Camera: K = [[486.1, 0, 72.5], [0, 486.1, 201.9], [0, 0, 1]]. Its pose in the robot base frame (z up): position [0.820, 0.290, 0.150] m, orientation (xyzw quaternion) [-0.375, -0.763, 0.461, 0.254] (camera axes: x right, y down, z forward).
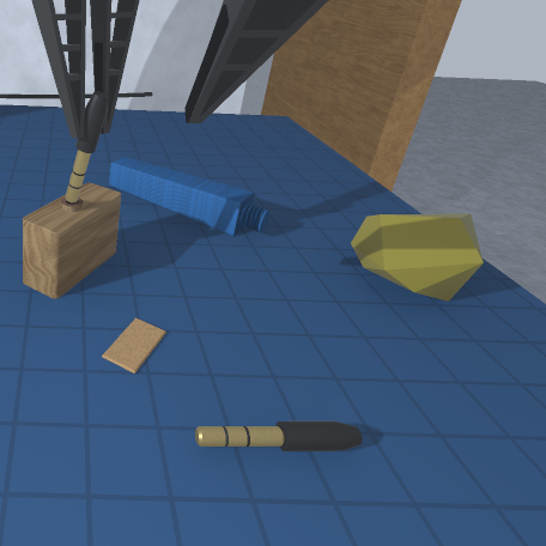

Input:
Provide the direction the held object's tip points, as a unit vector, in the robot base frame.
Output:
[0.00, -0.23, -0.97]
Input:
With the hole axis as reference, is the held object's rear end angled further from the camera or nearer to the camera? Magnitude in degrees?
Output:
7.5° nearer
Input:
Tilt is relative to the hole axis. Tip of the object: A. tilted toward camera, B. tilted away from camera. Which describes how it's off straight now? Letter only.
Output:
B
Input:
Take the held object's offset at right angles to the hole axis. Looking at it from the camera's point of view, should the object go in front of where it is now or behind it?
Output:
behind
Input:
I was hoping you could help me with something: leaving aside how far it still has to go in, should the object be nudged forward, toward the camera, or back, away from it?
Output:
back
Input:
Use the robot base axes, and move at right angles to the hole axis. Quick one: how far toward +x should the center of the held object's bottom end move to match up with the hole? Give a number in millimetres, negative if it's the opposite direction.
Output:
-3
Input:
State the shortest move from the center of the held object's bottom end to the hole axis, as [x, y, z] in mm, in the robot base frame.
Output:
[-3.4, -1.5, 0.0]
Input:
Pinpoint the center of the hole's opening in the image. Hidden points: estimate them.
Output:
x=72, y=201
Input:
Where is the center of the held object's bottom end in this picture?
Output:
x=70, y=200
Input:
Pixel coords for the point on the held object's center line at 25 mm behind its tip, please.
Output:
x=82, y=157
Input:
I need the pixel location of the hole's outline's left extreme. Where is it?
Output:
x=65, y=201
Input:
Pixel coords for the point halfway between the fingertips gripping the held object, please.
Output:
x=90, y=134
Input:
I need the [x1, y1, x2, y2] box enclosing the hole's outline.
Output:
[65, 198, 78, 204]
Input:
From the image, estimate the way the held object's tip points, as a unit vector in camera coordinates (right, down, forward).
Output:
[-0.23, 0.80, 0.55]
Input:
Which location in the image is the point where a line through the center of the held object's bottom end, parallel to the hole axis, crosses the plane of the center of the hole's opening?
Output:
x=70, y=204
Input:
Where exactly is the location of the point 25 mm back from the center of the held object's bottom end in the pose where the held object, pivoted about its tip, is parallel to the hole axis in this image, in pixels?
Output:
x=72, y=153
